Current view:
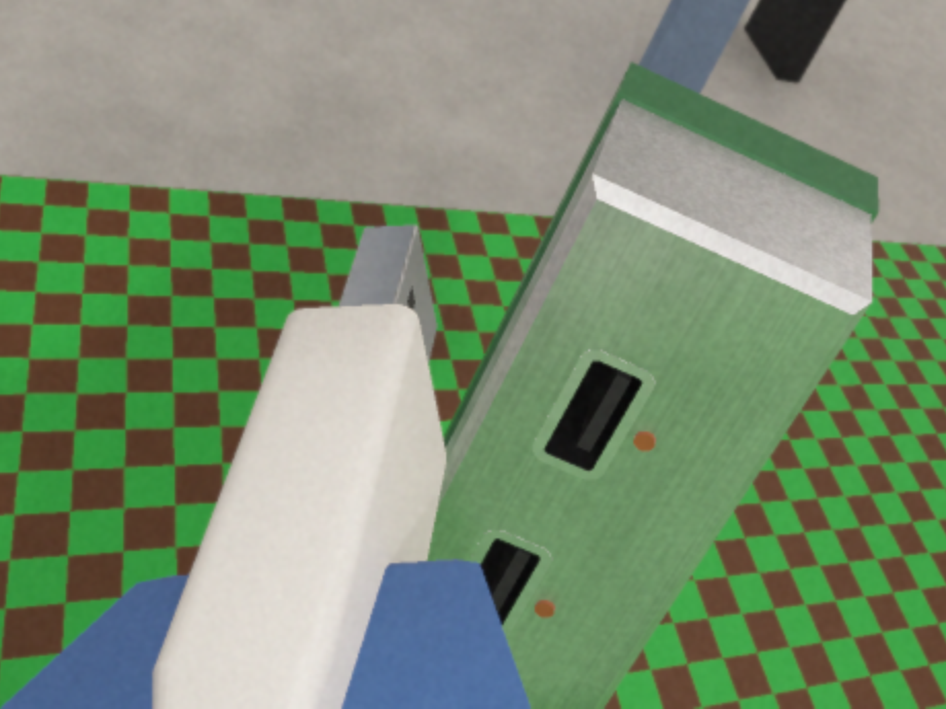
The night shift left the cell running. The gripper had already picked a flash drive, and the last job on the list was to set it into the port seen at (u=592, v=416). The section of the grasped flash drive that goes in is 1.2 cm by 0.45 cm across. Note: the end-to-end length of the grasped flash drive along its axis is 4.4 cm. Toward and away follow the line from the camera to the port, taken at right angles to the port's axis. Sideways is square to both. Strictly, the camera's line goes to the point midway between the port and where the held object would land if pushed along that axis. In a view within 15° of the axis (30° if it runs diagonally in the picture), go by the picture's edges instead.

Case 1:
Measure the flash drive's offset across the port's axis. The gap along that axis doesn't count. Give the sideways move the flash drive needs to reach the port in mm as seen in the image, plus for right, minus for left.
+20.2 mm
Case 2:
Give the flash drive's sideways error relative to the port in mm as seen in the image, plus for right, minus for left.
-20.2 mm
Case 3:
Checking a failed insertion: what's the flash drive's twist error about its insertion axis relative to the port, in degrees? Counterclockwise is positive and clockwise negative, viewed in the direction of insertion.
26.2°
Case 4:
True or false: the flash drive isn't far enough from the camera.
True
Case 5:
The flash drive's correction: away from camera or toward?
Away from the camera.
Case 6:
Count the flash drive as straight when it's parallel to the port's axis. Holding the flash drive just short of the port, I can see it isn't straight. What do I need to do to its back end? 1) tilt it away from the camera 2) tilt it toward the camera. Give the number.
2
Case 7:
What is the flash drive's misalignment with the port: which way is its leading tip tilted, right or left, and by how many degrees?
Left, 10.3 degrees
